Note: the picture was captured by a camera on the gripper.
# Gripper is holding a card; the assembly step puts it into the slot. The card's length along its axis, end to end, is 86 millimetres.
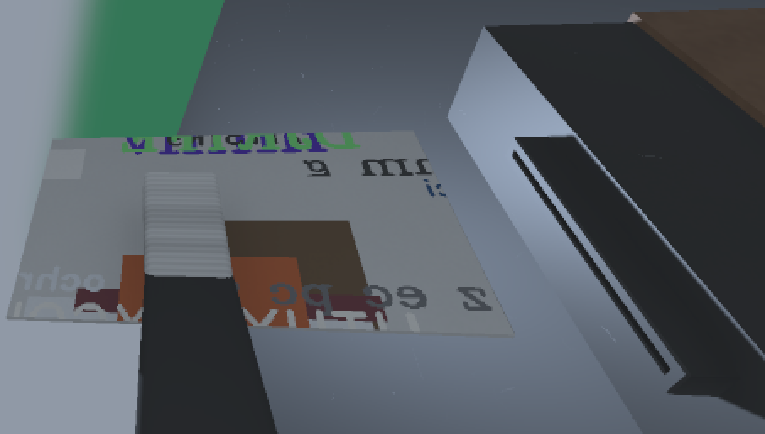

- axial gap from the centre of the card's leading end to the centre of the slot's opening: 25.0 mm
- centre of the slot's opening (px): (576, 243)
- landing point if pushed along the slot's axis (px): (595, 217)
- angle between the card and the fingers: 93 deg

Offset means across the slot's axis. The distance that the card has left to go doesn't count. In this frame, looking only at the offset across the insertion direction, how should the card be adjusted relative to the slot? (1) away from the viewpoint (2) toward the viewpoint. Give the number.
1

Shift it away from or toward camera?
Away
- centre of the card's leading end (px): (455, 216)
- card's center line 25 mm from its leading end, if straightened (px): (322, 214)

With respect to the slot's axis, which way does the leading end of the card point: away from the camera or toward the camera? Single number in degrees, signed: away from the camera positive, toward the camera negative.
-4

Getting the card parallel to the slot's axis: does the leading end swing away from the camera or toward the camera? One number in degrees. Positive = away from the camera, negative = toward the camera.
4
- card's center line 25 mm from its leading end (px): (321, 216)

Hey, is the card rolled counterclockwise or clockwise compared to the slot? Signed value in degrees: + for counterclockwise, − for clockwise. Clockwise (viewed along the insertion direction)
2

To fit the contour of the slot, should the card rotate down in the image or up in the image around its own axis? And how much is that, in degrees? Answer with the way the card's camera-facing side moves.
down, 2 deg
